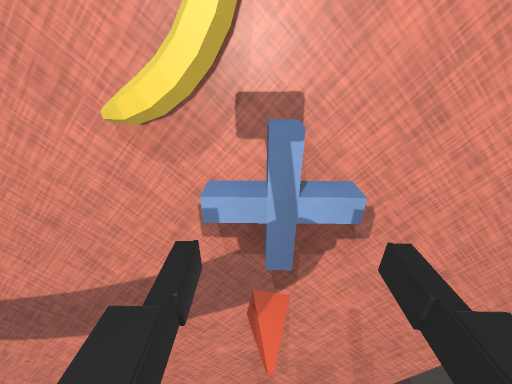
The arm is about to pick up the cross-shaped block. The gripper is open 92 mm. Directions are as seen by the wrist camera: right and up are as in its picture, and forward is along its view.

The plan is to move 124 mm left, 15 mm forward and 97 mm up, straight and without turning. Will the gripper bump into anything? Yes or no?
Yes

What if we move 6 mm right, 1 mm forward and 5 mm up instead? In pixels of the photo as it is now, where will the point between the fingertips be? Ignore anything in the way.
[302, 246]

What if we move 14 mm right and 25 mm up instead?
[318, 205]

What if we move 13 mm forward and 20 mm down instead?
[287, 283]
